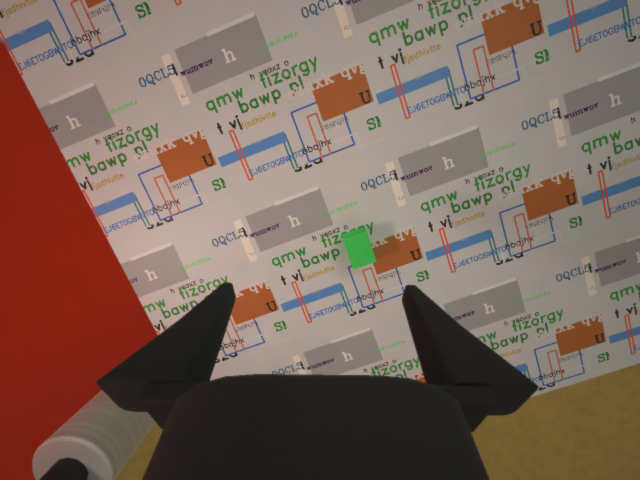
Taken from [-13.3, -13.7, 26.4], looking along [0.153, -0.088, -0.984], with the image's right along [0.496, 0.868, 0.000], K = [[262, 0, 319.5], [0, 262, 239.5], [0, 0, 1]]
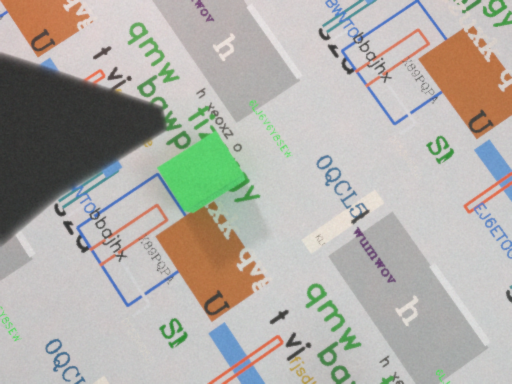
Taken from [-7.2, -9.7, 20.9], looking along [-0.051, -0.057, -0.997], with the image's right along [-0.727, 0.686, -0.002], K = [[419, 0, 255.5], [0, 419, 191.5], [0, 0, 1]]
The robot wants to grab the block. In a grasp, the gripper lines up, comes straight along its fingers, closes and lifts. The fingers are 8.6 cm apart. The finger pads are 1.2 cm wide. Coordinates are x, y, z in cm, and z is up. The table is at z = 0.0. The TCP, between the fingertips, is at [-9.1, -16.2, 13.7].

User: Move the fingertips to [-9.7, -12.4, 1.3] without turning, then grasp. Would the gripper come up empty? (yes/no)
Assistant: yes

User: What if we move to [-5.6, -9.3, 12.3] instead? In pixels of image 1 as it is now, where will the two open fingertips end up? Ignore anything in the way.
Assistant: [379, 275] and [533, 277]

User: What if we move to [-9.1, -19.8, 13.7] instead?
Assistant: [176, 323] and [341, 324]

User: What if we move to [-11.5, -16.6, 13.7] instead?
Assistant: [201, 255] and [374, 257]

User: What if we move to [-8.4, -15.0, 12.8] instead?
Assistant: [264, 284] and [423, 286]

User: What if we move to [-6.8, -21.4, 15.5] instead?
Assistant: [156, 397] and [339, 399]

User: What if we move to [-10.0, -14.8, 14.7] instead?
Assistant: [242, 267] and [428, 269]

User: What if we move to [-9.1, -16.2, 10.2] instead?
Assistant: [251, 270] and [386, 272]

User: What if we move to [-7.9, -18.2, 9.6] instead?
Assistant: [237, 296] and [364, 298]
